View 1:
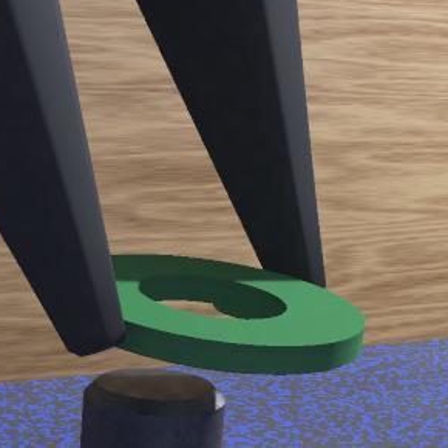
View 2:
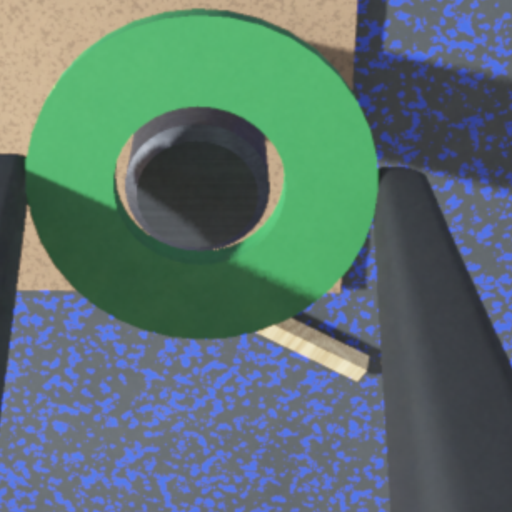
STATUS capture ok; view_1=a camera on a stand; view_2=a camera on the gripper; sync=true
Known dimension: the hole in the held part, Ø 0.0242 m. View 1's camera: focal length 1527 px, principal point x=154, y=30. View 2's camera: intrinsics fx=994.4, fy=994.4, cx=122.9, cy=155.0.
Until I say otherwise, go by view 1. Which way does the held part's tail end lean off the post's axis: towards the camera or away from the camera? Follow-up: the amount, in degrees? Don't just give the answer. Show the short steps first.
If it were straight, the held part would be seen about 77° from end-on
It's seen about 74° from end-on
Its tail end leans 77 - 74 = 3° towards the camera, so its leading end points away from the camera
=> towards, 3°

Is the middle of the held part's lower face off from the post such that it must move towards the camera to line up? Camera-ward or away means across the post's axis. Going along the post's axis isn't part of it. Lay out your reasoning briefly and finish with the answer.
View 1: leading end at x=208, y=322, post at x=155, y=383
View 2: leading end at x=199, y=175, post at x=196, y=195
Let g be the gap along the axis, d the offset away from view 1's camera, and s the offset to the right in view 1
s ≈ 8.0 mm
In view 1 it looks 10.0 mm out along the axis: 0.97 g + 0.26 d = 10.0
In view 2 it looks 0.2 mm across the axis (right is positive): -0.81 d - 0.59 s = 0.2
Solving: g = 11.9 mm, d = -6.1 mm
=> no

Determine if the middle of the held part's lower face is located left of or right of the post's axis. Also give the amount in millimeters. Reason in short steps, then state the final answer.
Leading end at x=208, y=322, post at x=155, y=383
Gap along the axis ≈ 12.0 mm
Pushed straight on, it lands at x=203, y=397
Its miss has a component of 49.0 px right
Scale that way ≈ 6.16 px/mm
Offset = 49.0 / 6.16 = 8.0 mm
=> right, 8.0 mm

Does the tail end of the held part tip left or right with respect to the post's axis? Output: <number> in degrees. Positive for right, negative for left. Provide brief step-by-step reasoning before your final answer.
Leading end at x=208, y=322
10 mm back along its center line: x=216, y=262
If it were straight, that would be at x=212, y=260
The difference has a component of 4.8 px right
At about 6.27 px/mm, that's 4.8 / 6.27 = 0.8 mm
Its tail end leans asin(0.8 / 10) = 5° that way, so its leading end points left
=> 5
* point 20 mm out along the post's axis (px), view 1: x=162, y=262
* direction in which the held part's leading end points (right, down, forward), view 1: [-0.14, 0.99, 0.09]
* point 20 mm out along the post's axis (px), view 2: x=194, y=264
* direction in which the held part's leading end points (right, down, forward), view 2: [0.09, -0.37, 0.93]
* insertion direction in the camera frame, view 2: [0.09, -0.45, 0.89]
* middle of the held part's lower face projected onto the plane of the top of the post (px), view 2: x=200, y=139
